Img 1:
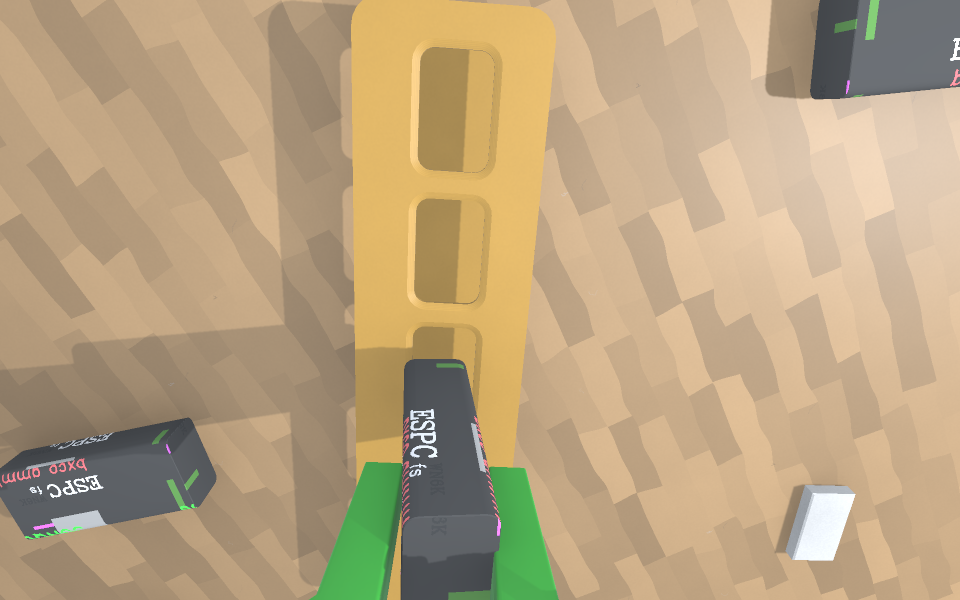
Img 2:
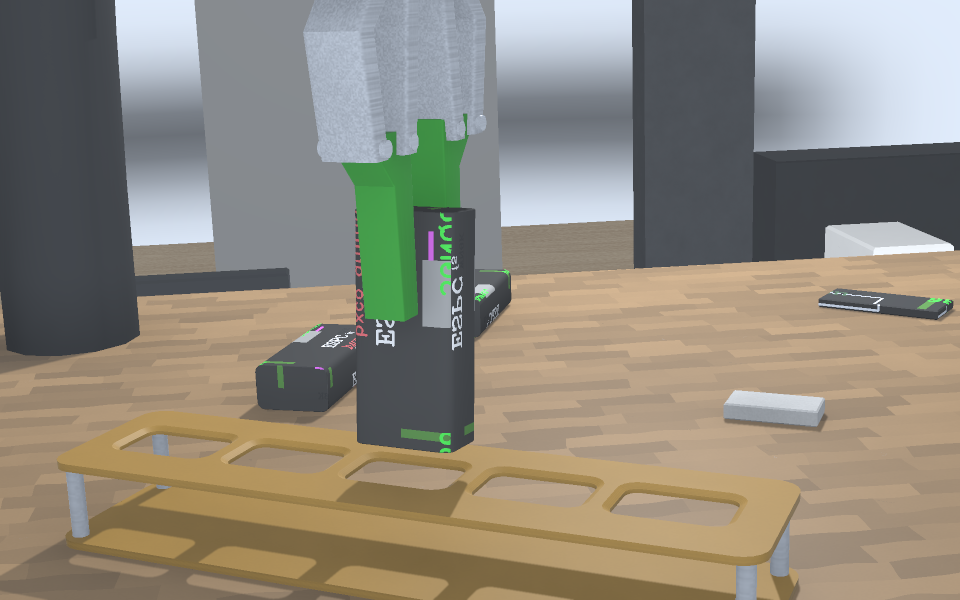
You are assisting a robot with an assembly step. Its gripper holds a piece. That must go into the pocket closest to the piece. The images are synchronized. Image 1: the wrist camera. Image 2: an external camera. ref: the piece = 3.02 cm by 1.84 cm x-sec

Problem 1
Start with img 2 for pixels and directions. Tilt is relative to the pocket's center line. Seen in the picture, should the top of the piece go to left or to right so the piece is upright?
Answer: left
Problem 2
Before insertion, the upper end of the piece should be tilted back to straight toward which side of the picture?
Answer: Left
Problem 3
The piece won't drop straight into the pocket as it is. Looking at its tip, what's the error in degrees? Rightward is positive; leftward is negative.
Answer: -3°
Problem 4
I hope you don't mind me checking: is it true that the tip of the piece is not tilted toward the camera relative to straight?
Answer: No
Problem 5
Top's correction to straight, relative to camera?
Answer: 5° toward the camera.
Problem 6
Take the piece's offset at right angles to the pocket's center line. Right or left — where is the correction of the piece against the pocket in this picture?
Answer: Left
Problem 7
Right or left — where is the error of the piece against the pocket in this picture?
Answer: Right
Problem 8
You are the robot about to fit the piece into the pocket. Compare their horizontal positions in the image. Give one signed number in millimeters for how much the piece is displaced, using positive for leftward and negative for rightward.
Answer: -3.3 mm
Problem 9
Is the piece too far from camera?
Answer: No
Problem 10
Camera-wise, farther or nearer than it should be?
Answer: Nearer
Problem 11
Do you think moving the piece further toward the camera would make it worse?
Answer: Yes
